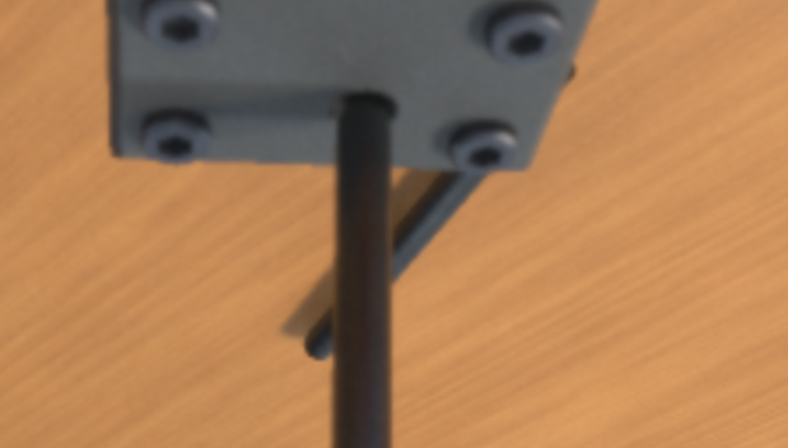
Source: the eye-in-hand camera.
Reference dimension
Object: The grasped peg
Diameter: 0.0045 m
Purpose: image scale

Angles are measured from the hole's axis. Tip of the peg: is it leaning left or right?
Right.

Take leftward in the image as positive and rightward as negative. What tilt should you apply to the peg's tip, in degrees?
4°

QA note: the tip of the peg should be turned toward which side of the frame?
Left

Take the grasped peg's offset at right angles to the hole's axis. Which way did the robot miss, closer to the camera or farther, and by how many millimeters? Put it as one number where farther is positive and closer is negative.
-1.1 mm

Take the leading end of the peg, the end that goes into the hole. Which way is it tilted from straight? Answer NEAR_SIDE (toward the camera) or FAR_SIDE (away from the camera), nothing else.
NEAR_SIDE

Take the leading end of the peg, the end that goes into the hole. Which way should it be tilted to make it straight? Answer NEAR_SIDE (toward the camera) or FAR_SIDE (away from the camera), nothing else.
FAR_SIDE
